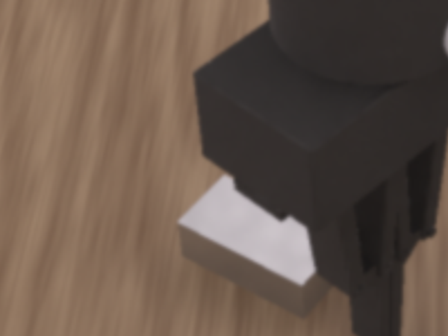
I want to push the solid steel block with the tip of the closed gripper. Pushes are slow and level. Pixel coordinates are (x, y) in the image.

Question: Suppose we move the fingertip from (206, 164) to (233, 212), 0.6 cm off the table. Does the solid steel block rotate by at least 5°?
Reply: No
